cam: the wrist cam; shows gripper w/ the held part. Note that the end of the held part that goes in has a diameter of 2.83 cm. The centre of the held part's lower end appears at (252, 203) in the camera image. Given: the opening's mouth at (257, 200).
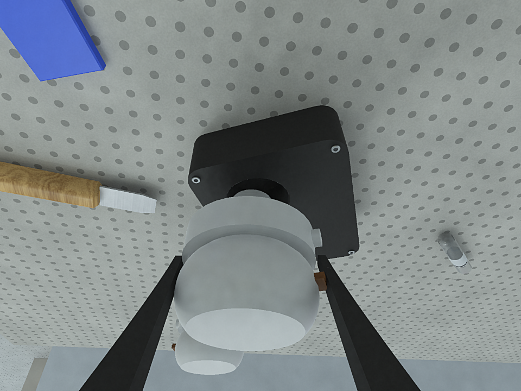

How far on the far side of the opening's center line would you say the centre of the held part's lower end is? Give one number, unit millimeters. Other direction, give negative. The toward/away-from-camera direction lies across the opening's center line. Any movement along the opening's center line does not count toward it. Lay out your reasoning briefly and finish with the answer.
Tip at (252, 203), opening at (257, 200)
Gap along the axis ≈ 3.0 mm
Pushed straight in, it lands at (252, 198)
Its miss has a component of 2.2 px closer to the camera
Scale that way ≈ 1.26 px/mm
Offset = 2.2 / 1.26 = 1.7 mm
=> -1.7
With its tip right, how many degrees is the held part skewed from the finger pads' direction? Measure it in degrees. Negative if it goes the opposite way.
+2
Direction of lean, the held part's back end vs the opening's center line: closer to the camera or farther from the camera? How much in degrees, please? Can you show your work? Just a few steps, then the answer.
Tip at (252, 203)
50 mm back along its center line: (247, 297)
If it were straight, that would be at (251, 297)
The difference has a component of 0.4 px closer to the camera
At about 1.05 px/mm, that's 0.4 / 1.05 = 0.4 mm
Its back end leans asin(0.4 / 50) = 0° that way
=> 0°
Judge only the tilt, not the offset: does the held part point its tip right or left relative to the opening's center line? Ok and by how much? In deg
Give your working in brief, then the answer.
Tip at (252, 203)
50 mm back along its center line: (247, 297)
If it were straight, that would be at (251, 297)
The difference has a component of 4.6 px left
At about 2.47 px/mm, that's 4.6 / 2.47 = 1.9 mm
Its back end leans asin(1.9 / 50) = 2° that way, so its tip points right
=> 2° right
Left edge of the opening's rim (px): (226, 200)
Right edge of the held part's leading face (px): (272, 203)
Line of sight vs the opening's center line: 50°
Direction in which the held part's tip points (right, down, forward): [0.02, -0.75, 0.66]
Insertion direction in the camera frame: [-0.02, -0.75, 0.66]
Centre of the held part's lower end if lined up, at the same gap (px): (257, 205)
